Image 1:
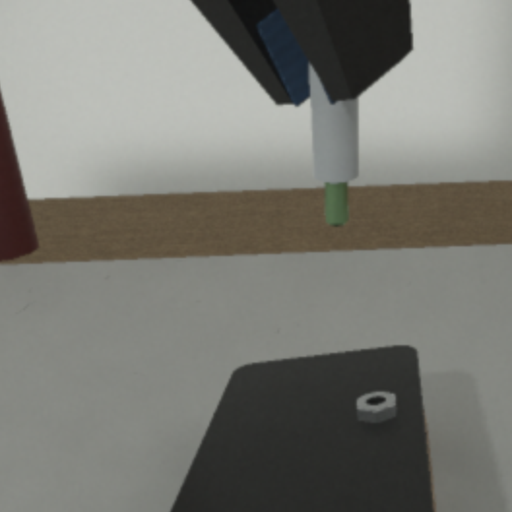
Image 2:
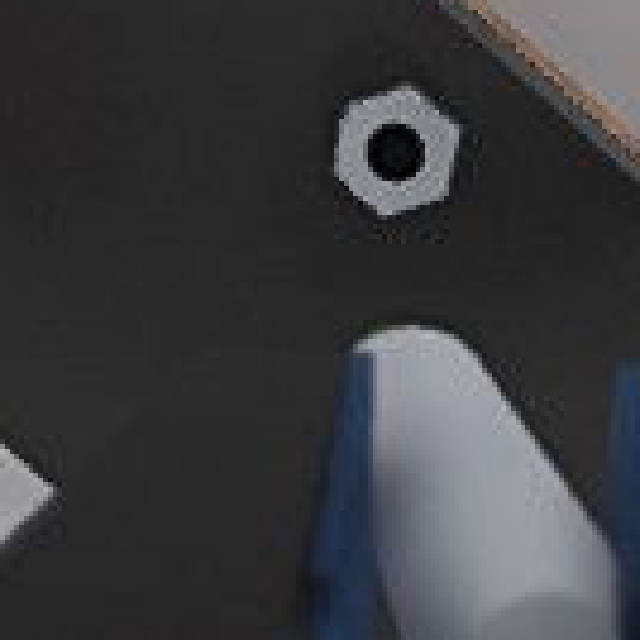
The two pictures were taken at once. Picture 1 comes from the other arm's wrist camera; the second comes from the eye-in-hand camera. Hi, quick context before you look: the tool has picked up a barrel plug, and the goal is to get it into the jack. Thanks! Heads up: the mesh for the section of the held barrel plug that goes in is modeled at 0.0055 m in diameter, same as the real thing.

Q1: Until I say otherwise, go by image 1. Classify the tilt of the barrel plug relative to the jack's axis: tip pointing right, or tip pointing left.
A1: left

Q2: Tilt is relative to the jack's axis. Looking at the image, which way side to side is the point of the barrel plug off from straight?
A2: Left

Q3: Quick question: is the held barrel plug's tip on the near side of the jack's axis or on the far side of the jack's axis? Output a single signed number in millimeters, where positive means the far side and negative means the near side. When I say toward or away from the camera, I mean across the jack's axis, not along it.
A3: -6.9

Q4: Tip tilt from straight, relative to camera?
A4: 10° away from the camera.

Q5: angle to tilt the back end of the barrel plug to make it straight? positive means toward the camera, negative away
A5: -10°
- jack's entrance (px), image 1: (375, 400)
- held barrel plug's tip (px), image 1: (337, 223)
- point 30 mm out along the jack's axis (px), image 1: (362, 296)
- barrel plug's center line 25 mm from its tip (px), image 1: (334, 107)
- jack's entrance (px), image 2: (395, 152)
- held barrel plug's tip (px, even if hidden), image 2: (387, 361)
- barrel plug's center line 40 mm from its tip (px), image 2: (497, 578)
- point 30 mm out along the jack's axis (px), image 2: (365, 207)
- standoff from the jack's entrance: 50.5 mm
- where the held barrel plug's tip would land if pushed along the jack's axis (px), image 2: (430, 226)
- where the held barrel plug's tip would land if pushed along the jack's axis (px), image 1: (364, 413)

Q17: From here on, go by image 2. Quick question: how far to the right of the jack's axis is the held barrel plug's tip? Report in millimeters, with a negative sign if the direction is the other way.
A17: 3.3

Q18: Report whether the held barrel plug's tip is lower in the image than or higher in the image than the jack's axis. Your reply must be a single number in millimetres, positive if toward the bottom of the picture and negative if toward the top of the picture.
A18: 7.1
